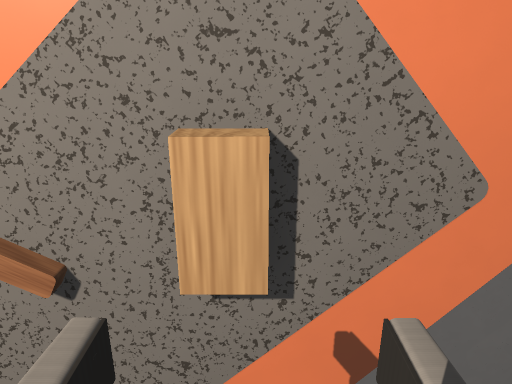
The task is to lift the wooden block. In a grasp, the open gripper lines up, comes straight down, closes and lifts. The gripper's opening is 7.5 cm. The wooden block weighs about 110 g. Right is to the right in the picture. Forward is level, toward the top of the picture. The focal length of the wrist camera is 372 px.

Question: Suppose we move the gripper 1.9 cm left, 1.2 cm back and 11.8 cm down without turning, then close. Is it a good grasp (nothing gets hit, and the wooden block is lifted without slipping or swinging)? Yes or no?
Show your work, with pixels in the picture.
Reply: Open fingertips: [155, 221] and [282, 221]
Their height above the table: 3.5 cm
Way in: clear.
Between the pads: nothing. They close 0.5 cm short of it.
Answer: No

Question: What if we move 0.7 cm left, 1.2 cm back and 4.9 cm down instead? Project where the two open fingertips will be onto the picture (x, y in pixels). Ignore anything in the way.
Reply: [142, 288] and [323, 288]

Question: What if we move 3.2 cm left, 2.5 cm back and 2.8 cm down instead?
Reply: [62, 348] and [263, 349]

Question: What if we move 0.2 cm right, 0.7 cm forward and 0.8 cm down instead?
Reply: [124, 311] and [379, 311]

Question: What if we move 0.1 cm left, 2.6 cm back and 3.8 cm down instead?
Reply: [153, 333] and [341, 333]
